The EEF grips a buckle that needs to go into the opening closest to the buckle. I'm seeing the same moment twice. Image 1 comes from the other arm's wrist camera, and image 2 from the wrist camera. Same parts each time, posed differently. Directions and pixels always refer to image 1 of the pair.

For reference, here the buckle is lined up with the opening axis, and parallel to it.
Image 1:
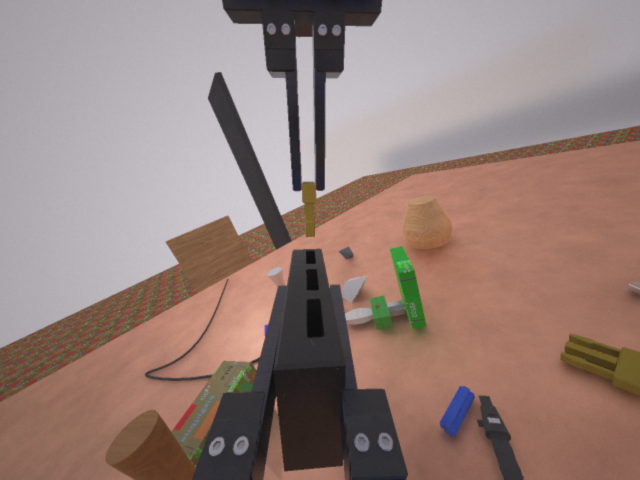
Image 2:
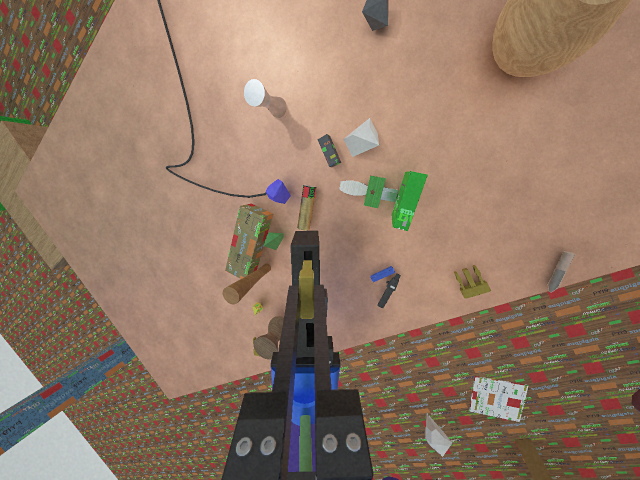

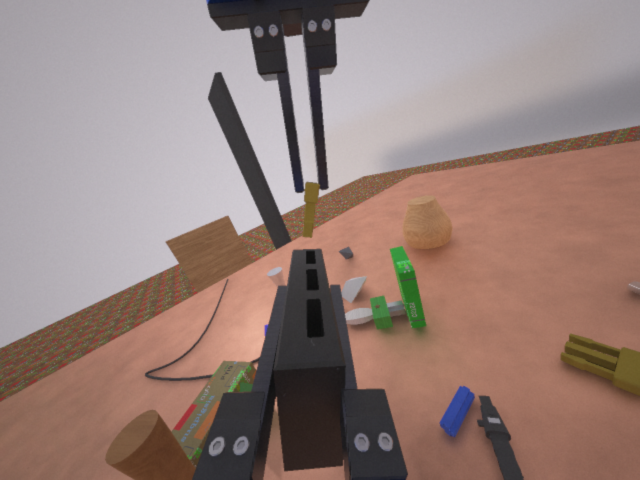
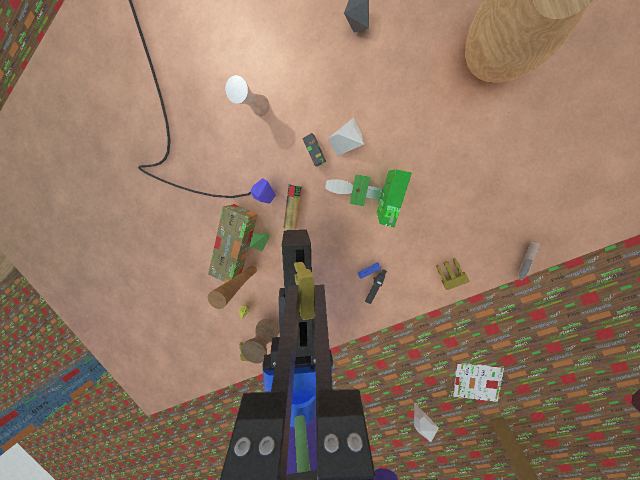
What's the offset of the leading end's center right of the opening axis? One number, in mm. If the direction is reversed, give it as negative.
-2
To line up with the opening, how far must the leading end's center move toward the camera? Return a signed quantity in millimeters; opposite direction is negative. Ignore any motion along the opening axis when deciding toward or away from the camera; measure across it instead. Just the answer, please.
-3
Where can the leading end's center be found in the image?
(307, 233)
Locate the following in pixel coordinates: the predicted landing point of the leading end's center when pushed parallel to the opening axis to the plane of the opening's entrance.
(308, 258)

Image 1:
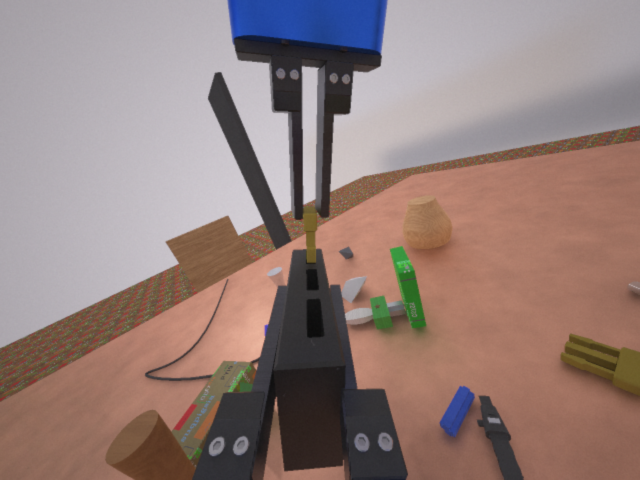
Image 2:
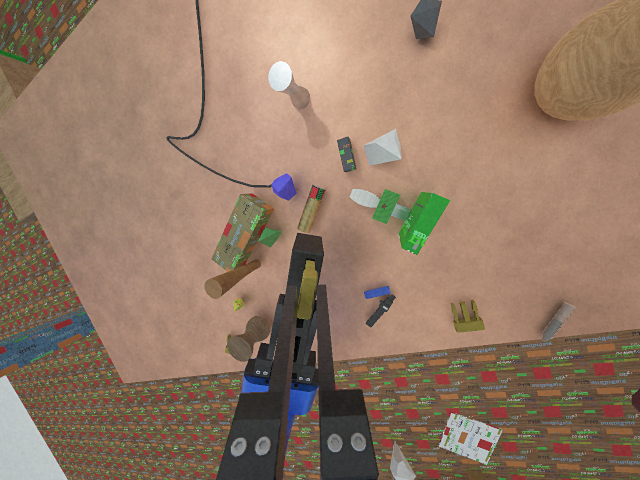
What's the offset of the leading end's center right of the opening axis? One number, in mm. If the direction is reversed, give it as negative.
0
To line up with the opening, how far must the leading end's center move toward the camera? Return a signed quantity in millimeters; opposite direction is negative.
0
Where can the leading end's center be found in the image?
(311, 256)
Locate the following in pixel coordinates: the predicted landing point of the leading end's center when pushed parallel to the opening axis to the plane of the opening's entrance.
(311, 256)

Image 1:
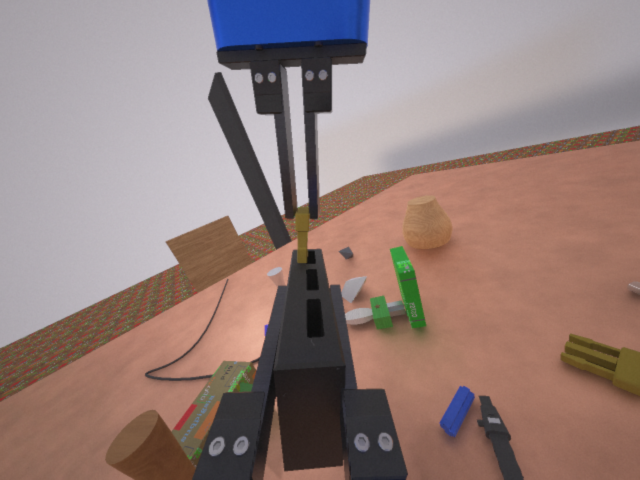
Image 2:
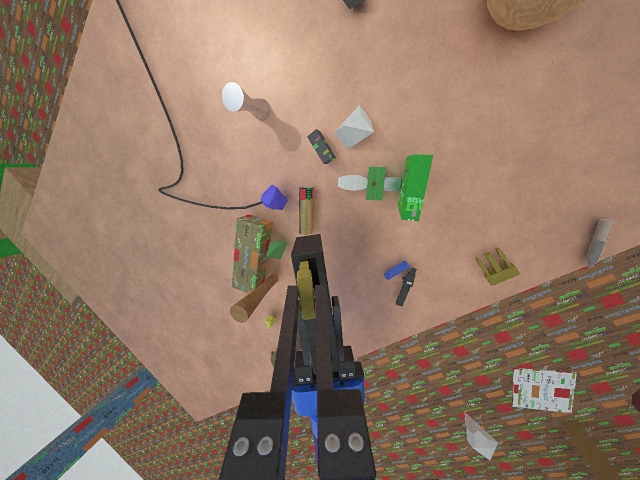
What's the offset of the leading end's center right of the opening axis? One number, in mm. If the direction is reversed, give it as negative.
-7
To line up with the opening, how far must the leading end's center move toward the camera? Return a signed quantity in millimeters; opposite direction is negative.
0
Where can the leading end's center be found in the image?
(302, 256)
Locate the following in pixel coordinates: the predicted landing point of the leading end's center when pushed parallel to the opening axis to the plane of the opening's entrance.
(302, 257)
